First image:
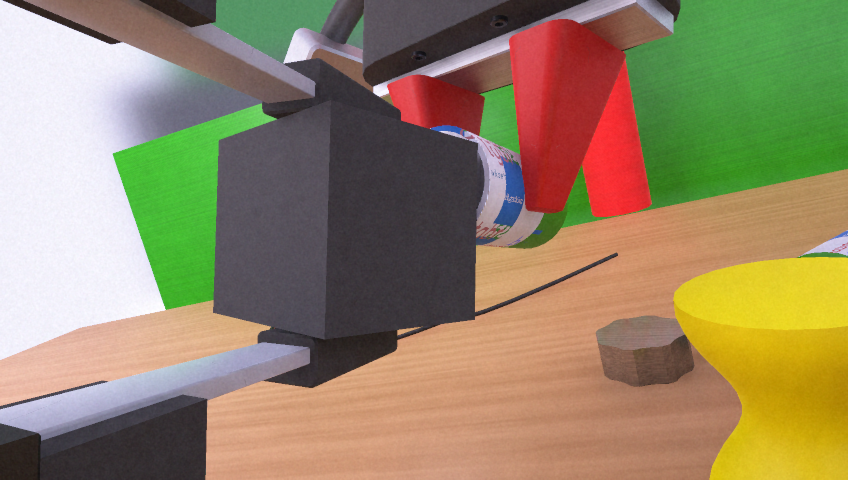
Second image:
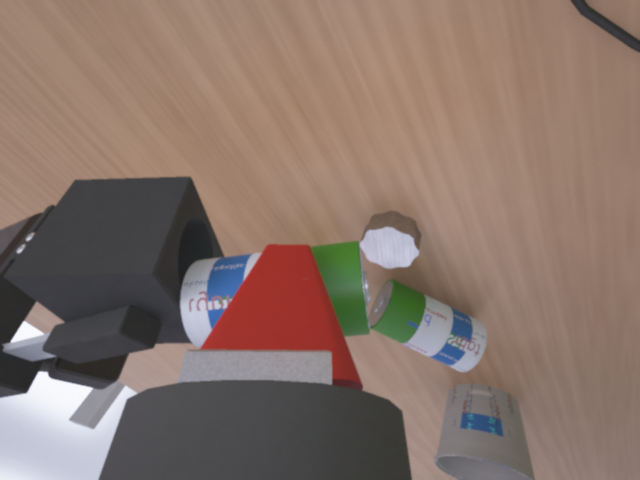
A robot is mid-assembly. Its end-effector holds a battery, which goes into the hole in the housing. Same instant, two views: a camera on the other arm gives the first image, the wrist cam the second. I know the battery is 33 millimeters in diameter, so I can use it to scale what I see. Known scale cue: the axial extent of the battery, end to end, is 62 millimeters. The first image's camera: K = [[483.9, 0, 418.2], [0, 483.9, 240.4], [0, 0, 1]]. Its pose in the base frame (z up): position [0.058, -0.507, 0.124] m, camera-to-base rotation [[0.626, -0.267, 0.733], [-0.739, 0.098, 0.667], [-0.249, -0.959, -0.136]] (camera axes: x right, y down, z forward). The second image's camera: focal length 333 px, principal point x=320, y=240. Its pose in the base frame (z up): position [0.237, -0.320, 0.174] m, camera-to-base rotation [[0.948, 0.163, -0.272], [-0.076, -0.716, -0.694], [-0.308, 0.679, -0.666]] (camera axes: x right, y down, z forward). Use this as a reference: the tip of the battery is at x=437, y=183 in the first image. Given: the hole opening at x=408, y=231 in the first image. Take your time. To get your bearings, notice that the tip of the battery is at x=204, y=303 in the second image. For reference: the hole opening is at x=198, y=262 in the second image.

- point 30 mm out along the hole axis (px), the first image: x=472, y=235
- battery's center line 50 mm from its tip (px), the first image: x=513, y=202
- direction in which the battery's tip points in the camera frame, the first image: [-0.59, -0.04, -0.81]
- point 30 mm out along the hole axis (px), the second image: x=275, y=260
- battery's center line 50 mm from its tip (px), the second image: x=334, y=289
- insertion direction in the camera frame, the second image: [-1.00, 0.02, 0.03]
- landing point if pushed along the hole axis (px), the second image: x=196, y=303
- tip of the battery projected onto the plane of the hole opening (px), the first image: x=430, y=182
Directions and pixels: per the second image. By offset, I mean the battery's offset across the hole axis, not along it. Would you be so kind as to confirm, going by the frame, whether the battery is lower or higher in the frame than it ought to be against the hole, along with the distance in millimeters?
Lower, 15.7 mm
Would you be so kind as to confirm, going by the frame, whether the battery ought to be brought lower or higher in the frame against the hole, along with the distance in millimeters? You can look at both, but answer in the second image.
Higher, 15.7 mm
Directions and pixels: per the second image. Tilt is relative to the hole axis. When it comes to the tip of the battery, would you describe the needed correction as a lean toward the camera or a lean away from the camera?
Toward
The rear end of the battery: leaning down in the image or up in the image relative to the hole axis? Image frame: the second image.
up
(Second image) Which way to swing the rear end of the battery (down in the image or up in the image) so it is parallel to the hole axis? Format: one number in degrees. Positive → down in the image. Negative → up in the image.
5
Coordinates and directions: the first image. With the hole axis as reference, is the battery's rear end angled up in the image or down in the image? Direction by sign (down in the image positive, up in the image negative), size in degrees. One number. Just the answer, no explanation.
1
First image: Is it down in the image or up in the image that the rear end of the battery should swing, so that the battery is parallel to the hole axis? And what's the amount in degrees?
up, 1 degree
